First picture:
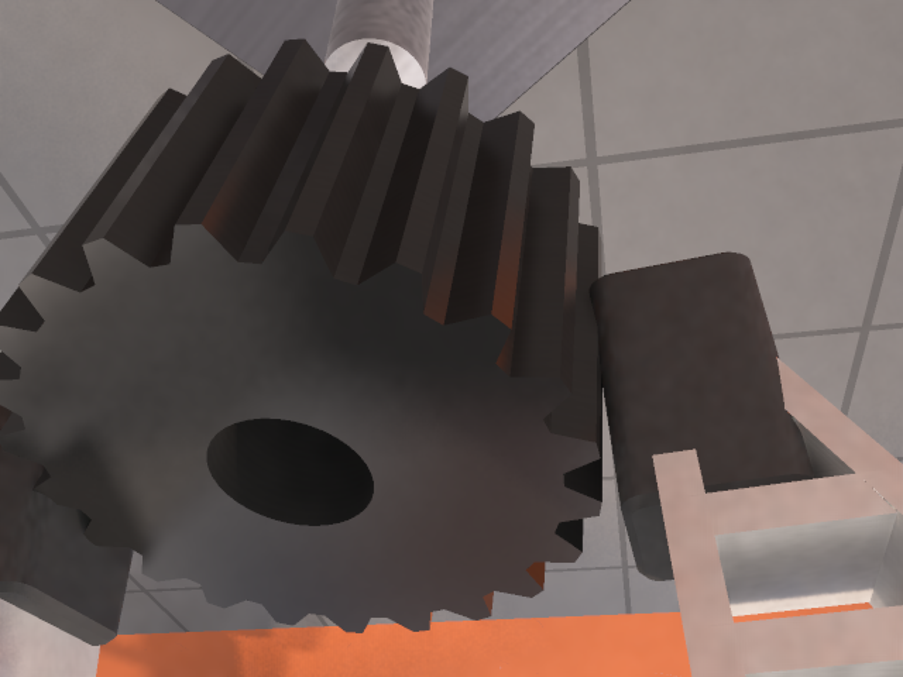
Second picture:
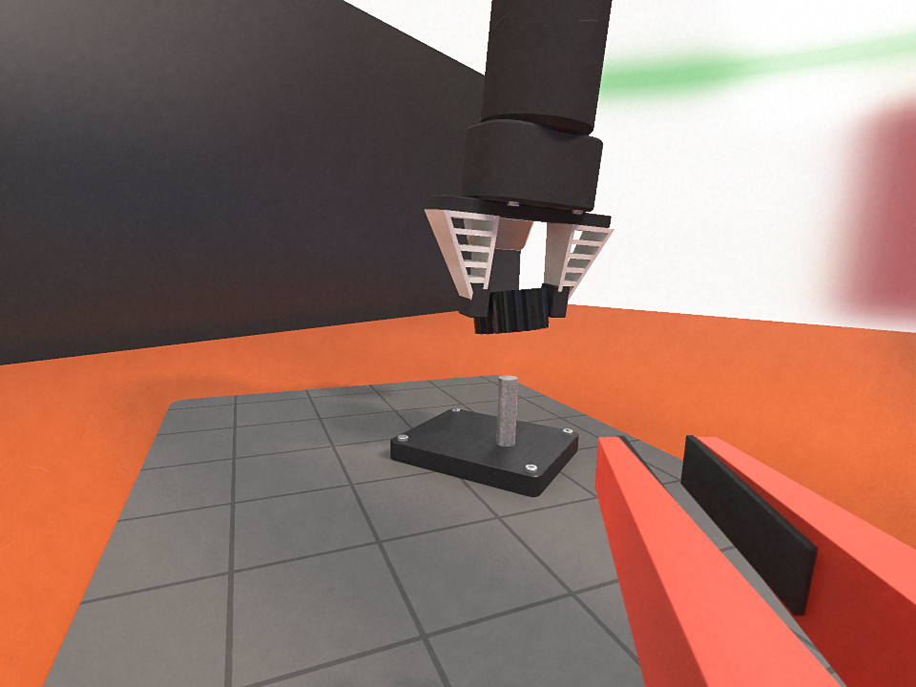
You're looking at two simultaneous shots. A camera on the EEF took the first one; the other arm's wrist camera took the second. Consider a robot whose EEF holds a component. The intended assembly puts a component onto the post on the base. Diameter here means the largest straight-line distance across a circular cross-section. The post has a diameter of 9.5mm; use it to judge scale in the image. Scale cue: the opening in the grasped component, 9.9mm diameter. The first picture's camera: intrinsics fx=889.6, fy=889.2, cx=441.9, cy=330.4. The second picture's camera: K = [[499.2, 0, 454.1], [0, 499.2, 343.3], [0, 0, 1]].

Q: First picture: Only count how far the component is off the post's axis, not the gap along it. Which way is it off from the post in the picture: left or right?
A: Right
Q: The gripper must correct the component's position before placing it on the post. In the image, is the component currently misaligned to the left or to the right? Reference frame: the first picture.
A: To the right
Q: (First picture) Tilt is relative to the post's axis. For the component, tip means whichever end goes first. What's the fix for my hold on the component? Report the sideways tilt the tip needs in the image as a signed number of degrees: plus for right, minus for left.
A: -6.6°
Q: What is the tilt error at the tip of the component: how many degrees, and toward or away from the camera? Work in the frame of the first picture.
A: 5.5° away from the camera
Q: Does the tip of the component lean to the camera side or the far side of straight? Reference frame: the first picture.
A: It leans to the far side, by 5.5°.
